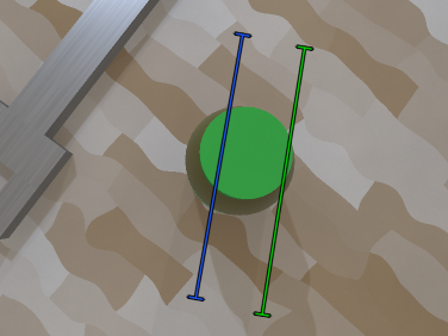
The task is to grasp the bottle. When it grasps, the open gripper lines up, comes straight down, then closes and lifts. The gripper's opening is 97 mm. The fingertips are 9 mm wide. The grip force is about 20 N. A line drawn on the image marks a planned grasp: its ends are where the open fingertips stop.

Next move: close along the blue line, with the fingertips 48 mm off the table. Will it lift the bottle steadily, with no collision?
Yes
